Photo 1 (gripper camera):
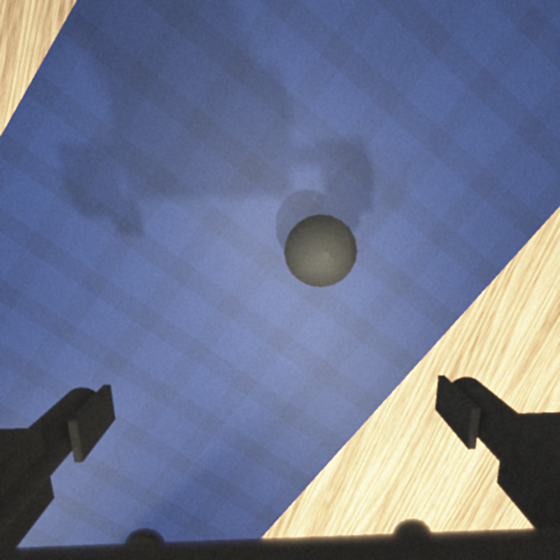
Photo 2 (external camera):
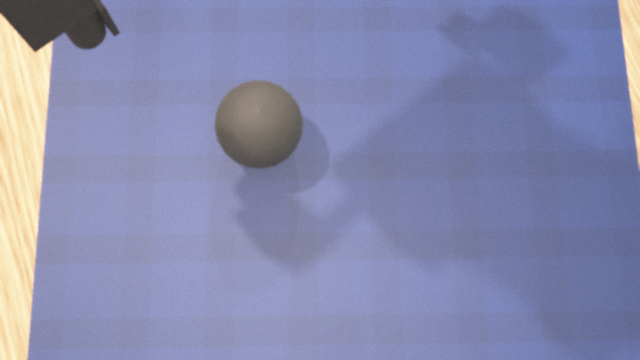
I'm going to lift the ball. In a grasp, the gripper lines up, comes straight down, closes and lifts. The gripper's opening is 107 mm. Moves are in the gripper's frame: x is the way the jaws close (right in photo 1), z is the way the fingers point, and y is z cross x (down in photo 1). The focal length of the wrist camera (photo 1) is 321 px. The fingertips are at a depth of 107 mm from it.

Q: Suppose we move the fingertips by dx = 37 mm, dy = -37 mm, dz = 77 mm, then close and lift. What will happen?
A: It's held firmly, and lifts cleanly.

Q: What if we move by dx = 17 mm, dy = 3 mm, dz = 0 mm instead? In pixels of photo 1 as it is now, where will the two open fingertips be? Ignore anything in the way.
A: [166, 408] and [483, 399]

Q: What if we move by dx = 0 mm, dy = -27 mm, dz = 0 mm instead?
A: [103, 323] and [442, 315]

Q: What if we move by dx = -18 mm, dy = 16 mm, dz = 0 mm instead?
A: [65, 446] and [379, 436]

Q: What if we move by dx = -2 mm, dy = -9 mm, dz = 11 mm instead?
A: [121, 361] and [418, 353]
